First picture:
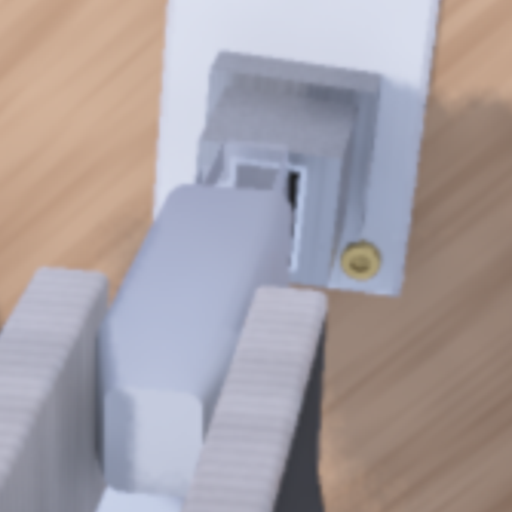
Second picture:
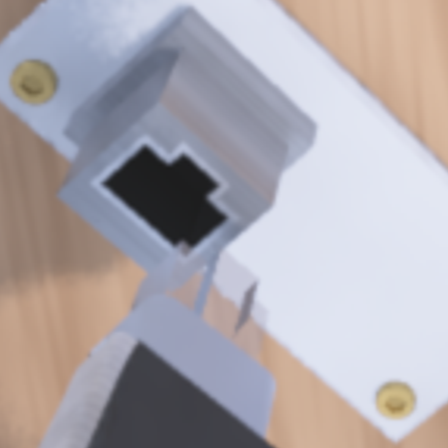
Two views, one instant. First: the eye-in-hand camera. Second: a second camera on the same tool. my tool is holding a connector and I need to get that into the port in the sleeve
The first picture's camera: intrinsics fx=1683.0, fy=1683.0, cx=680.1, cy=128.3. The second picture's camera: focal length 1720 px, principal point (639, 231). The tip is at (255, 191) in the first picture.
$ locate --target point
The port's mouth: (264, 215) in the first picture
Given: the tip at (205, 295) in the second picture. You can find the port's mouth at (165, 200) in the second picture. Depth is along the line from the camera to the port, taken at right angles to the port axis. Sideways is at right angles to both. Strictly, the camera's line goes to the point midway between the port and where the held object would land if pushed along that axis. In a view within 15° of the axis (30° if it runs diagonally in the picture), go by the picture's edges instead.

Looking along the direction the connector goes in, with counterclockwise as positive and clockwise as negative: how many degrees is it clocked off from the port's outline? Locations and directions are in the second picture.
3°
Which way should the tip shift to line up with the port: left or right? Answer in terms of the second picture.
Left
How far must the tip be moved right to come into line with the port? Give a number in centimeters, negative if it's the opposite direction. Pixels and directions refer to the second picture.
-0.7
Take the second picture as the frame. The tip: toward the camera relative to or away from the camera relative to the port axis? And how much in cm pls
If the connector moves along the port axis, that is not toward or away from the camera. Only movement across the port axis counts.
Away, 0.4 cm
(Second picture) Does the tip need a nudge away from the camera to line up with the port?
No
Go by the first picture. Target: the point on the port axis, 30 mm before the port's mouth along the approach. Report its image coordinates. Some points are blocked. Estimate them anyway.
(212, 350)
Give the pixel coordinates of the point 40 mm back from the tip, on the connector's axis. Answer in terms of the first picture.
(173, 392)
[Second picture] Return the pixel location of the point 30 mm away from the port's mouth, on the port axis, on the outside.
(111, 343)
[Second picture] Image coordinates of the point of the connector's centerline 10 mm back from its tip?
(191, 344)
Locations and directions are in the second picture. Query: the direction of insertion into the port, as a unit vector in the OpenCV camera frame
[-0.08, -0.45, 0.89]
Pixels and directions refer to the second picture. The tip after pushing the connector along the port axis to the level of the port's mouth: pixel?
(219, 249)
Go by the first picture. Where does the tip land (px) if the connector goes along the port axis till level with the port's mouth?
(271, 152)
